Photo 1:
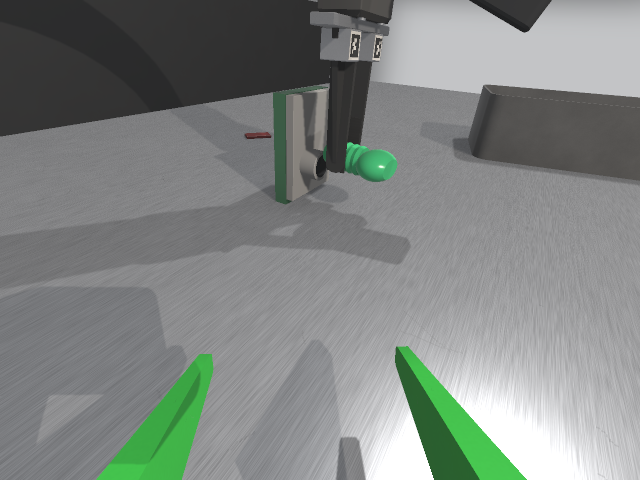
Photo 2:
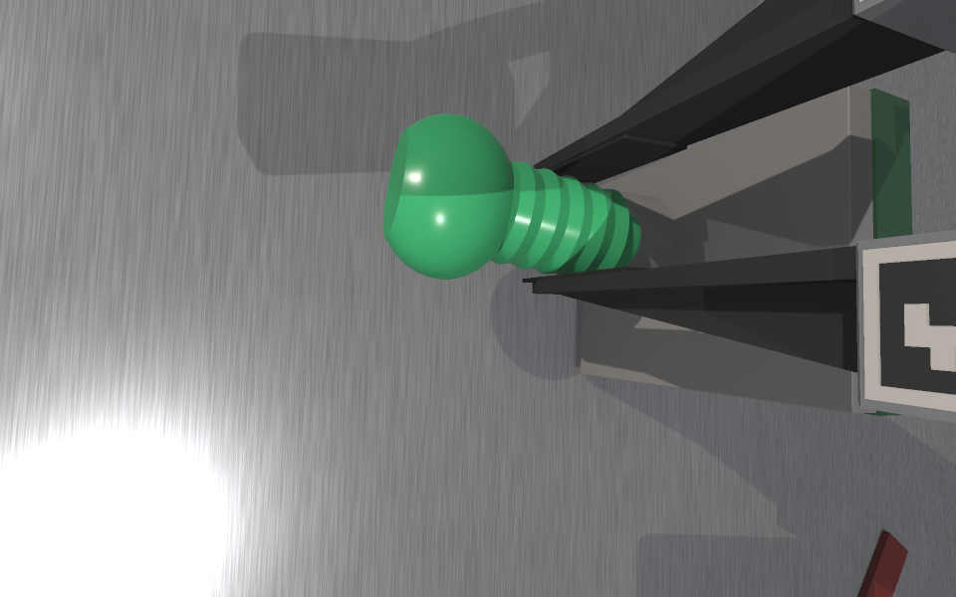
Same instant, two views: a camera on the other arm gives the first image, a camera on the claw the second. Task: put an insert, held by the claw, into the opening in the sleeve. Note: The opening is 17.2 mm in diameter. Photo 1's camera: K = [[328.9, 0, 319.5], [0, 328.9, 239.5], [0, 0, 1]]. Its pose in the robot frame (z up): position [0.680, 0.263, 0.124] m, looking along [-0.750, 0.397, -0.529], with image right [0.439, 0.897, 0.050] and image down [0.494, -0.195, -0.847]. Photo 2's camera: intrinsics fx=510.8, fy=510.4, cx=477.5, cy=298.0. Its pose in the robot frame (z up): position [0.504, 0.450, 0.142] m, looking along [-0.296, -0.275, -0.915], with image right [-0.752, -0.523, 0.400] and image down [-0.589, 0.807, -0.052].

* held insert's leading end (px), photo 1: (328,151)
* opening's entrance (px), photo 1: (321,166)
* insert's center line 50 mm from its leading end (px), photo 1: (383,167)
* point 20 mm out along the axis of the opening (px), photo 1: (343,171)
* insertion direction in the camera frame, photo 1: [-0.85, -0.31, 0.42]
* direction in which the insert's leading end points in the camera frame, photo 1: [-0.79, -0.36, 0.49]
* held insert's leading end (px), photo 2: (619,242)
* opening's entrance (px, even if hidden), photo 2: (600,235)
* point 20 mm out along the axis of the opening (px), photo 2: (534,226)
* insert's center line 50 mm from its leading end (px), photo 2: (420,190)
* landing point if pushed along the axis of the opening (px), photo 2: (629,243)
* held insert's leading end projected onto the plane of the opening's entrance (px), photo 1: (325,151)
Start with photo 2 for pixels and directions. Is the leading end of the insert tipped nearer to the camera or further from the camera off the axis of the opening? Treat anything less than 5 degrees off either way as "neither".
neither
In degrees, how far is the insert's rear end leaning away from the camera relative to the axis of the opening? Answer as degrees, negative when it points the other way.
2
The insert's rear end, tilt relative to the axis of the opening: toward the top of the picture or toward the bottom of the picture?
up
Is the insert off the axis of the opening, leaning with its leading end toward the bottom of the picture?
yes
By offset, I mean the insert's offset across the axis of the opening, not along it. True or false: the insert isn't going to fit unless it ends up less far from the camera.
False
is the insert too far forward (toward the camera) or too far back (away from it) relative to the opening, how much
too far forward, 12 mm
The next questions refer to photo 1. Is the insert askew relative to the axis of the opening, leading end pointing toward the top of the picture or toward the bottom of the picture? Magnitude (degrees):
up, 2 degrees
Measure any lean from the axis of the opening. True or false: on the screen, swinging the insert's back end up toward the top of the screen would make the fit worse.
False
